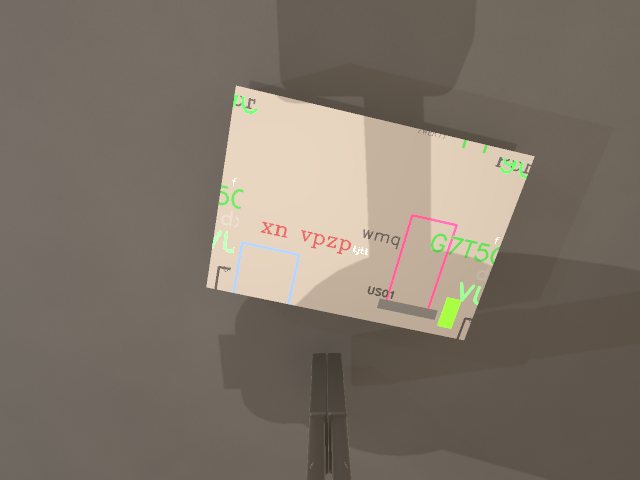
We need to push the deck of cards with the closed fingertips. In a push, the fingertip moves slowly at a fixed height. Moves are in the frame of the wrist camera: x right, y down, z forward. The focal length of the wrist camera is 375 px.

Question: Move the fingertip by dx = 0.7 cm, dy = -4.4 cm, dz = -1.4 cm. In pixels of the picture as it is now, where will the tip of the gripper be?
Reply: (347, 269)

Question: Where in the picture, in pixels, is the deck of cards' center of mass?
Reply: (358, 218)

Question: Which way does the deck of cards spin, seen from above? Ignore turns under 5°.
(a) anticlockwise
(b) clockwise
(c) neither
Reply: c

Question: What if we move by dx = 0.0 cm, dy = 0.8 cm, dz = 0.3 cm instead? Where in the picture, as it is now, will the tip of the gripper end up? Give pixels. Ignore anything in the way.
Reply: (327, 395)

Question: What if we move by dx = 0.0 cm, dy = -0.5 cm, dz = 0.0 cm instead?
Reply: (327, 366)
